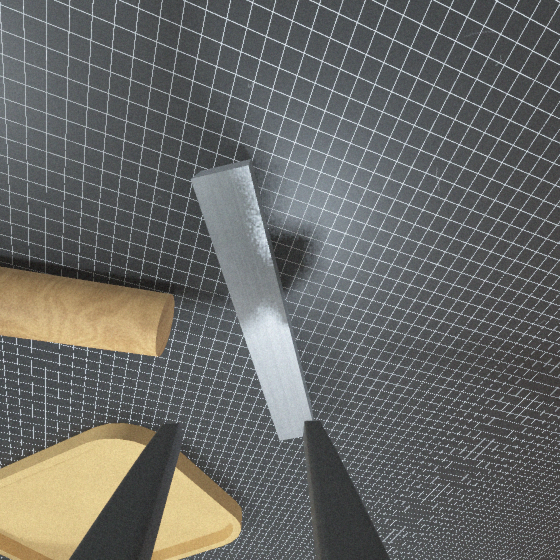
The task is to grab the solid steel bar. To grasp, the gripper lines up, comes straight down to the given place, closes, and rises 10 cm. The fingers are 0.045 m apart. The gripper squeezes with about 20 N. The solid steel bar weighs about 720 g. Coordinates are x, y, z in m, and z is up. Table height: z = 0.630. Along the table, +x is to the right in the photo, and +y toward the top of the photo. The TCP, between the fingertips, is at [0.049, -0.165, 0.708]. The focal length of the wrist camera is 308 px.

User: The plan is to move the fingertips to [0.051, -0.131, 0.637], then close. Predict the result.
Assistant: It swings in the fingers, since they grip too far from its center of mass.
